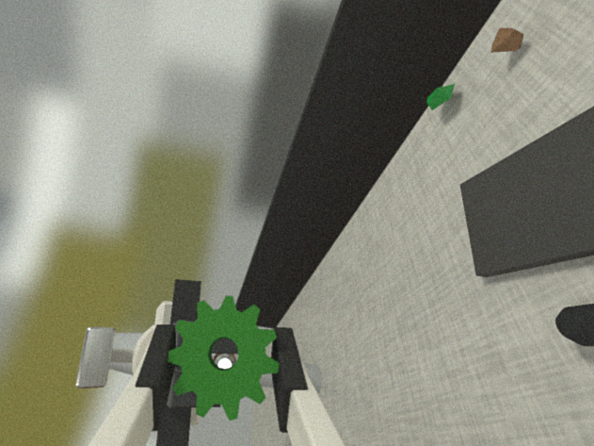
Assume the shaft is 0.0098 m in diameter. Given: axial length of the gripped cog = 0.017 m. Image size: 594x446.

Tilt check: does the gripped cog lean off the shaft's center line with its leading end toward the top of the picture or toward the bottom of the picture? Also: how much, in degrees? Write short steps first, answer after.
Leading end at (225, 352)
10 mm back along its center line: (224, 353)
If it were straight, that would be at (225, 352)
The difference has a component of 0.4 px toward the bottom of the picture
At about 2.92 px/mm, that's 0.4 / 2.92 = 0.1 mm
Its tail end leans asin(0.1 / 10) = 1° that way, so its leading end points toward the top of the picture
Answer: Up, 1°
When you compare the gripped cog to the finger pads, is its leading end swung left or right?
Right
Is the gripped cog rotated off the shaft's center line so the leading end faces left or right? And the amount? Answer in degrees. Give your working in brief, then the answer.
Leading end at (225, 352)
10 mm back along its center line: (224, 353)
If it were straight, that would be at (225, 352)
The difference has a component of 1.2 px left
At about 2.62 px/mm, that's 1.2 / 2.62 = 0.5 mm
Its tail end leans asin(0.5 / 10) = 3° that way, so its leading end points right
Answer: Right, 3°
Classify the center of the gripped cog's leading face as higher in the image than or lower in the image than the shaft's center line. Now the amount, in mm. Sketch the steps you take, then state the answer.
Leading end at (225, 352), shaft at (224, 366)
Gap along the axis ≈ 11.9 mm
Pushed straight on, it lands at (225, 353)
Its miss has a component of 13.2 px toward the top of the picture
Scale that way ≈ 2.55 px/mm
Offset = 13.2 / 2.55 = 5.2 mm
Answer: Higher, 5.2 mm
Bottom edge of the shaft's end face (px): (224, 373)
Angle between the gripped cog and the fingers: 42°
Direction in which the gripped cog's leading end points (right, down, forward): [-0.01, 0.43, 0.90]
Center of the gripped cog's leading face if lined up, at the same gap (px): (224, 367)
